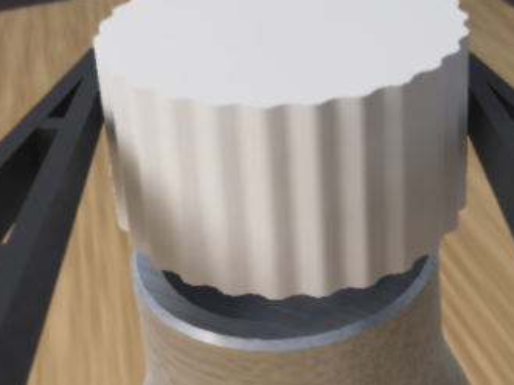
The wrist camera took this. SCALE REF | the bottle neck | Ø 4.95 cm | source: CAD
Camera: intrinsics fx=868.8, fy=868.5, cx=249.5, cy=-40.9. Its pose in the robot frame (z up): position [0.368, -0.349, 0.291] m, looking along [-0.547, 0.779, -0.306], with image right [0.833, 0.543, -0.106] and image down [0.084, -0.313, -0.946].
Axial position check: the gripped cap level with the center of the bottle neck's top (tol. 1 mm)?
no
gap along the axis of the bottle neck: 0.0090 m
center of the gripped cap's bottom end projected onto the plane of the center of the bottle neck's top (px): (294, 228)
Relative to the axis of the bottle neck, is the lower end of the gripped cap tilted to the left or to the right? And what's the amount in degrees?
left, 2°
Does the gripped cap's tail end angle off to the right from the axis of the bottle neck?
yes
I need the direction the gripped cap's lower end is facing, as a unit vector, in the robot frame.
[-0.04, -0.02, -1.00]
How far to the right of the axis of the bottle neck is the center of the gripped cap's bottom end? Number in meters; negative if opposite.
+0.0020
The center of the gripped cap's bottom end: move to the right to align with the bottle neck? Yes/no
no
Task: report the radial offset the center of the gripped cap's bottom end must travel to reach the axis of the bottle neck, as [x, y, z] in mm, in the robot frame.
[-1.2, -1.8, 0.0]
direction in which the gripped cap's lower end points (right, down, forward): [0.07, 0.95, 0.31]
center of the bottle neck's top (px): (282, 233)
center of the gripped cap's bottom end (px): (289, 181)
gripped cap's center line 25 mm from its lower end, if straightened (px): (273, 37)
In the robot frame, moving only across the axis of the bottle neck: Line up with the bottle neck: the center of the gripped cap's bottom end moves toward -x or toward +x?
-x
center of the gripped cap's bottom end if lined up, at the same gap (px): (276, 185)
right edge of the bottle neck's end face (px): (427, 217)
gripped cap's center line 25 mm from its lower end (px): (280, 37)
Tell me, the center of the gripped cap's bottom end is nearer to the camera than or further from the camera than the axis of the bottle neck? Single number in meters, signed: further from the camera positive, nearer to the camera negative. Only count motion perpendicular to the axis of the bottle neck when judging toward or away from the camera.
+0.0008
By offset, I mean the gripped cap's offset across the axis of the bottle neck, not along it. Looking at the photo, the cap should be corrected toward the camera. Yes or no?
Yes
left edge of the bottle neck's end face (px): (137, 248)
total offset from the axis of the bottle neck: 0.0022 m
